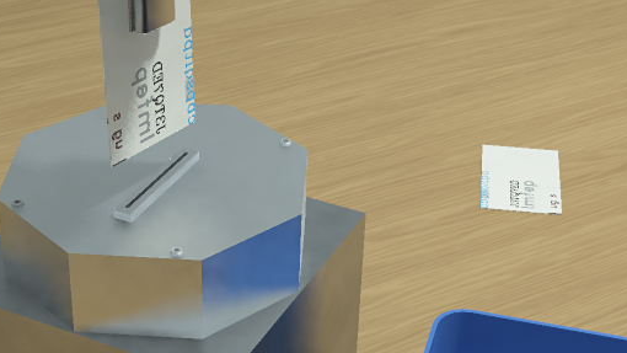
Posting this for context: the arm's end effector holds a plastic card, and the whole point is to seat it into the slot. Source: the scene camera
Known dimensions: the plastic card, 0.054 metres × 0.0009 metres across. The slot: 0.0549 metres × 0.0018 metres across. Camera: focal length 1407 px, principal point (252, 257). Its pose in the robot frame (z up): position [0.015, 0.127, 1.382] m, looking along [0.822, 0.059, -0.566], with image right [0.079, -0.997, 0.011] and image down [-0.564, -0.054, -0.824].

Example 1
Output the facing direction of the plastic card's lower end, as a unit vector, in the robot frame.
[-0.01, -0.03, -1.00]

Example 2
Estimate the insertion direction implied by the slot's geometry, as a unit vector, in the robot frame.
[0.00, 0.00, -1.00]

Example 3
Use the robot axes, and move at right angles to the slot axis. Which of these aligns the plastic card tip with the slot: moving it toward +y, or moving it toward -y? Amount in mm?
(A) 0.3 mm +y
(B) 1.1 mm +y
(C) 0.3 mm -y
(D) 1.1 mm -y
D

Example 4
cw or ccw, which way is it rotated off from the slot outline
cw

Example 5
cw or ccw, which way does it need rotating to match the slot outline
ccw

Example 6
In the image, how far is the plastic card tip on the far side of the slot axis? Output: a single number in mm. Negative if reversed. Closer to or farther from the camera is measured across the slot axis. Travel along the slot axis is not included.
+0.7

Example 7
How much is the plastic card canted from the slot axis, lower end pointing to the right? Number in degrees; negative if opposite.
+1

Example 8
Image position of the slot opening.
(157, 179)

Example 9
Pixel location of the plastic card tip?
(154, 143)

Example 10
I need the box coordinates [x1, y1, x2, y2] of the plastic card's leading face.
[113, 122, 193, 166]

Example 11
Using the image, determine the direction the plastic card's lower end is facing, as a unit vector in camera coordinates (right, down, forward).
[0.01, 0.83, 0.56]

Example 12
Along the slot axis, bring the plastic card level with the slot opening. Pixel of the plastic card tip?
(155, 178)

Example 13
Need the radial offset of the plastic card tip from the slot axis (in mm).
1.3 mm
